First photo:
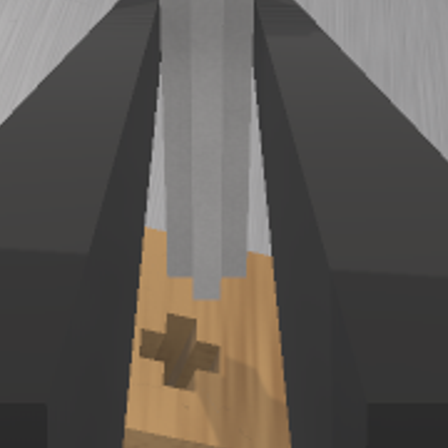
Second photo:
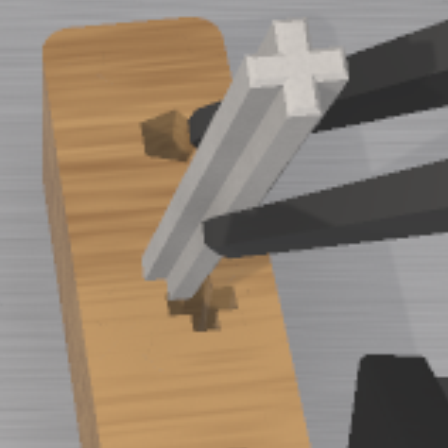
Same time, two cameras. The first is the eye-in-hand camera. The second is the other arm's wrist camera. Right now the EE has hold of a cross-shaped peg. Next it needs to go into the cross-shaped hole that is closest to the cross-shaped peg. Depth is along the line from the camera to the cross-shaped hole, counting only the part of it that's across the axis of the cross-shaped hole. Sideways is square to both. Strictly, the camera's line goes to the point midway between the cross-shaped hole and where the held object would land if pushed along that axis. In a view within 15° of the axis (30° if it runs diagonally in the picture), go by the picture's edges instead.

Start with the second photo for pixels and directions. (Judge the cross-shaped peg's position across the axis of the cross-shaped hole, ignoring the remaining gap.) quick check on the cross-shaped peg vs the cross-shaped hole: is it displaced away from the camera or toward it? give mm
toward the camera, 1 mm
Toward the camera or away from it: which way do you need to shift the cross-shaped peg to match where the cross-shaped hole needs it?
Away
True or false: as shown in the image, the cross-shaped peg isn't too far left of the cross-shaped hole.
False
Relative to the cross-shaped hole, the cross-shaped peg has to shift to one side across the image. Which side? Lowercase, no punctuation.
right
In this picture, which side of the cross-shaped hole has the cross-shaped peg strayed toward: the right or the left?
It has strayed toward the left.
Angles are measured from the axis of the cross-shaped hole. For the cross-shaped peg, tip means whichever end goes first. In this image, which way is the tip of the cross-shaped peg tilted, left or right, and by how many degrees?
Left, 7 degrees
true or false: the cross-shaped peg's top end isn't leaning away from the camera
true
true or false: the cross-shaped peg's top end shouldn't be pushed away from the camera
false
